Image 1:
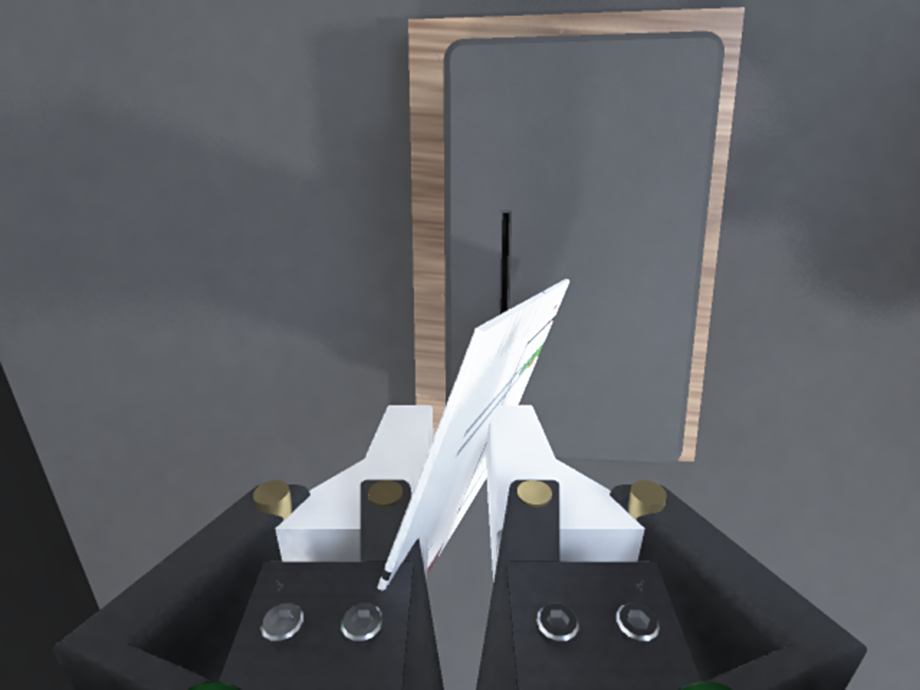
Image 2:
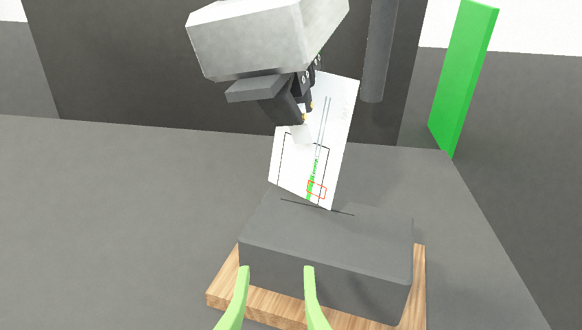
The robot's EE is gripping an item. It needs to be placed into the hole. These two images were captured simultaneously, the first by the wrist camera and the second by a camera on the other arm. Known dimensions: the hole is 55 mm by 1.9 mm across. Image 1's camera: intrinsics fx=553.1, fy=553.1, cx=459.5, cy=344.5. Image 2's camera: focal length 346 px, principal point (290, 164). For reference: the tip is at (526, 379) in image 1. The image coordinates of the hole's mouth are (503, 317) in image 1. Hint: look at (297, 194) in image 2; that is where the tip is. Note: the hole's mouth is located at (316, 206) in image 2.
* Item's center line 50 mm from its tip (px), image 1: (476, 446)
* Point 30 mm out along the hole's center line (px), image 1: (498, 344)
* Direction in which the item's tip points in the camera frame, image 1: [0.28, -0.17, 0.95]
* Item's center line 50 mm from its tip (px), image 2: (309, 127)
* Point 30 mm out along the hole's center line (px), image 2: (320, 171)
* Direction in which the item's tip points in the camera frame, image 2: [-0.15, 0.91, 0.38]
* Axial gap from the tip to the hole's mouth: 1.16 cm
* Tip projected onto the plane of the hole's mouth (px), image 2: (296, 207)
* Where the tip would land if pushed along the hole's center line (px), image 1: (526, 366)
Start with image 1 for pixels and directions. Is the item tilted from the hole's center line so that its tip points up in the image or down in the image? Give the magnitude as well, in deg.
Down, 4°
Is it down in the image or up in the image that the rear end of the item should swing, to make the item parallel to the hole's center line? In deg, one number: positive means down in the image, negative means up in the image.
4
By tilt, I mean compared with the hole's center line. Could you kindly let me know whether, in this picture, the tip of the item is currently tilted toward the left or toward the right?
The tip is tilted toward the right.
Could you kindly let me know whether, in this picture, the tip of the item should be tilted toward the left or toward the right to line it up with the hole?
The tip should be tilted toward the left.
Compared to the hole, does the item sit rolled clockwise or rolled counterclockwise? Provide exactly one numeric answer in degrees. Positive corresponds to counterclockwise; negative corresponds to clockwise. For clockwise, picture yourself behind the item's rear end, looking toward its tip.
-20
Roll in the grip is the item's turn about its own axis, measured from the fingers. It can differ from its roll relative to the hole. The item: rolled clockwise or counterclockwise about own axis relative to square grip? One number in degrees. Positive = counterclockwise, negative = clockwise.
-21
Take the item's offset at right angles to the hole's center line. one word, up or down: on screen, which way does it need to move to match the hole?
up
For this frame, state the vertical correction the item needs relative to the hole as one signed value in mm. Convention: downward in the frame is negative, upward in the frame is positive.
+13.4 mm
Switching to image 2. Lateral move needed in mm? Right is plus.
14.5 mm
